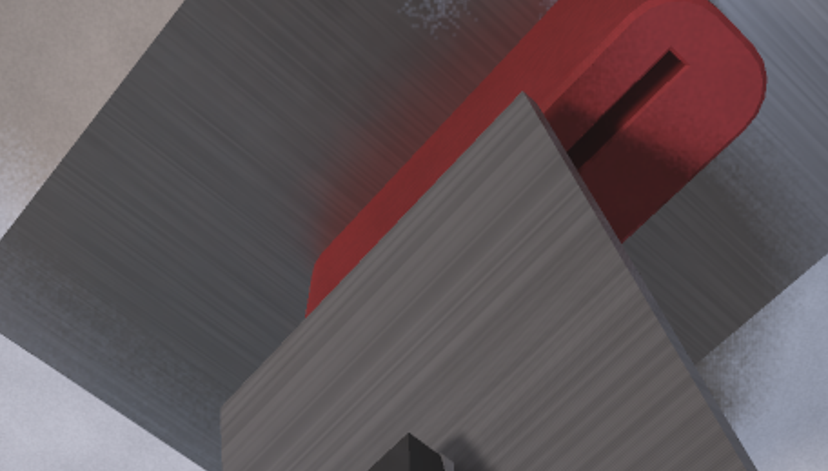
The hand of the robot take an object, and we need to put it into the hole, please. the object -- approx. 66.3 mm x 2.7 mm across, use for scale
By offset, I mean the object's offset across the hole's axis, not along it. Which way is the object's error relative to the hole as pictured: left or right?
Left
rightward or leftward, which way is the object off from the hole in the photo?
leftward
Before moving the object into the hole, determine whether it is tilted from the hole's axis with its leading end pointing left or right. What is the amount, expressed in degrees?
left, 8 deg
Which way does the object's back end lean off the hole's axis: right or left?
right
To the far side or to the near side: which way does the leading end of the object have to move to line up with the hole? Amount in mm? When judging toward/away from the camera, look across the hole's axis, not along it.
near side, 2.4 mm
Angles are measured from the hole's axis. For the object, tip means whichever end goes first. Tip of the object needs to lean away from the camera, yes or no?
Yes
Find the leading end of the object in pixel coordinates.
(366,265)
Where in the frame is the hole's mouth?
(504,229)
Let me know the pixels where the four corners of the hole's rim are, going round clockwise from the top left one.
(347,370), (670,50), (685,66), (362,382)
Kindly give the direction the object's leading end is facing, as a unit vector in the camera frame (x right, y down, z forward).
[-0.15, -0.59, 0.79]
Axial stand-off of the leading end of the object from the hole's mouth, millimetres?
3.7 mm
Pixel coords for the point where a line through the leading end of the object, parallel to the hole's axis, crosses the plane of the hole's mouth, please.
(367,254)
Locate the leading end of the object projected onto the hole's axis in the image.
(506,240)
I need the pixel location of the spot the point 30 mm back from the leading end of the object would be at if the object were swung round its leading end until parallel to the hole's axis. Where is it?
(359,375)
